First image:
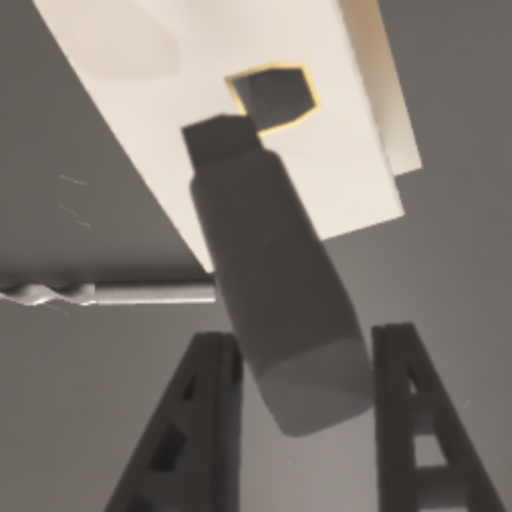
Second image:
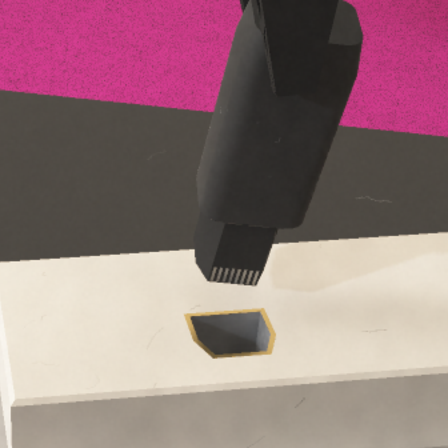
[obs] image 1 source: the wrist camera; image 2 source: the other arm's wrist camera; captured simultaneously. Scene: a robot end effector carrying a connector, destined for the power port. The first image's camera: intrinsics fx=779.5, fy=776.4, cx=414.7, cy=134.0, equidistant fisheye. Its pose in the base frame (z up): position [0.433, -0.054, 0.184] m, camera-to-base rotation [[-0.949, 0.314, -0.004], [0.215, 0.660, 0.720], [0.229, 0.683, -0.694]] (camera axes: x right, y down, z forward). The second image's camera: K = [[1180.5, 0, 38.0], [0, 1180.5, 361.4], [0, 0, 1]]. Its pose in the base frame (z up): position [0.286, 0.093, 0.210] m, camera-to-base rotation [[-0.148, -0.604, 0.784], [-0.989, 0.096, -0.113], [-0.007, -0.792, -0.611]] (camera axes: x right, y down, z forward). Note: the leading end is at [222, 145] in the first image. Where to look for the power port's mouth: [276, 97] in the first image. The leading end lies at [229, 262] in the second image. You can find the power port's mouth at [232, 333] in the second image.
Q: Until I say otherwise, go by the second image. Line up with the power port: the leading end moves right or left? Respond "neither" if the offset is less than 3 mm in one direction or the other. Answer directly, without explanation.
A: neither
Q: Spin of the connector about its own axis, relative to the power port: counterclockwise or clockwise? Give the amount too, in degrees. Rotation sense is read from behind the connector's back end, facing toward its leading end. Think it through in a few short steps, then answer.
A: Across its leading end, its midline runs from [194, 259] to [263, 266]
Matched to the power port, that would run from [195, 262] to [262, 262]
So it's rolled about 7° clockwise
So: 7 degrees clockwise
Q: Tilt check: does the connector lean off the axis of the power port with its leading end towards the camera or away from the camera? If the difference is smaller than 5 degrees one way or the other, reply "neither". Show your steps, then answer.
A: If it were straight, the connector would be seen about 58° from end-on
It's seen about 48° from end-on
Its back end leans 58 - 48 = 10° towards the camera, so its leading end points away from the camera
So: away
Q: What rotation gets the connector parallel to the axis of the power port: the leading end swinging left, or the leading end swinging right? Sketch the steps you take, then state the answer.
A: Leading end at [229, 262]
30 mm back along its center line: [269, 133]
If it were straight, that would be at [245, 113]
The difference has a component of 26.7 px right
At about 6.03 px/mm, that's 26.7 / 6.03 = 4.4 mm
Its back end leans asin(4.4 / 30) = 8° that way, so its leading end points left
So: right
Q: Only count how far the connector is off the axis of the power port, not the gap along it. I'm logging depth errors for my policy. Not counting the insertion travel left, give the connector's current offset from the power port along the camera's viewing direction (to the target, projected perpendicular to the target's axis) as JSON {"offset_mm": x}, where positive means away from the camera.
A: {"offset_mm": 9.9}
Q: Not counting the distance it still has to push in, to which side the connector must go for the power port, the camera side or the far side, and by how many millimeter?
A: To the camera side, 9.9 mm.
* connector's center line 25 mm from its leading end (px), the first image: [260, 244]
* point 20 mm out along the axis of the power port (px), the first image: [289, 181]
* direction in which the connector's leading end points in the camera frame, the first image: [-0.40, -0.55, 0.74]
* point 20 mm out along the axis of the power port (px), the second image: [243, 239]
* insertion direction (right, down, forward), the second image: [0.01, 0.79, 0.61]
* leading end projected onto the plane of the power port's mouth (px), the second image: [224, 301]
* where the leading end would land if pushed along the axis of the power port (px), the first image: [220, 110]
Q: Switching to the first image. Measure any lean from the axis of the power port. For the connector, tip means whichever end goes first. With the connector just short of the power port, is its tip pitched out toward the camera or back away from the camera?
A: Back away from the camera
